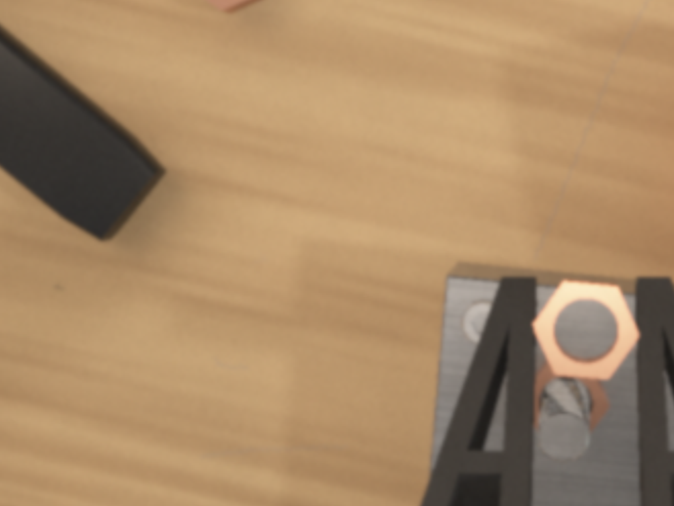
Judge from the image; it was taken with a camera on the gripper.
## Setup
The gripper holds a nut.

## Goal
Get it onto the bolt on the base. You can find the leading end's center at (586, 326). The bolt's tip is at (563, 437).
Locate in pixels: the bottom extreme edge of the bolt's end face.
(563, 462)
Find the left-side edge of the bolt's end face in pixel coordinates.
(537, 437)
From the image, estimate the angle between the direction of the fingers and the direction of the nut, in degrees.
47 deg
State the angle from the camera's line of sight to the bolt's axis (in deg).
14 deg
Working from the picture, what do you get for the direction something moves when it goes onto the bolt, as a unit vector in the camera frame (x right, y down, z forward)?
[0.00, -0.13, 0.99]
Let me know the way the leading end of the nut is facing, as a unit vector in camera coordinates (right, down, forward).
[0.00, -0.06, 1.00]
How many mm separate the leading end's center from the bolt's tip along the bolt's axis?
Unclear when looking along the axis: about 0 to 13 mm. A look from the side would settle it.
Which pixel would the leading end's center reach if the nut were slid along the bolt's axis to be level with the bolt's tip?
(586, 319)
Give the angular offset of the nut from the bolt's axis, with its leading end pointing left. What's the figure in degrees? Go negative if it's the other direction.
0
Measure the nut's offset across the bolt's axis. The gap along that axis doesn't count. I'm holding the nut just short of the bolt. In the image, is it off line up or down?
up
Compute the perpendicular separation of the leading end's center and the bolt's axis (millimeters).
14 mm
